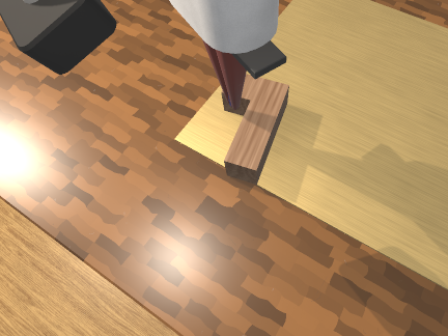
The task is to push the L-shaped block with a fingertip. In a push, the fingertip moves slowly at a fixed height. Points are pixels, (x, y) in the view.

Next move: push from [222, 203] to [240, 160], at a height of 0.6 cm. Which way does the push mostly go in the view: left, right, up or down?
up

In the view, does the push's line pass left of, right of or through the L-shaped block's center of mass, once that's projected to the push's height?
Through it

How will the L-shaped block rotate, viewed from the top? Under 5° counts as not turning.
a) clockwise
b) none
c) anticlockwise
b
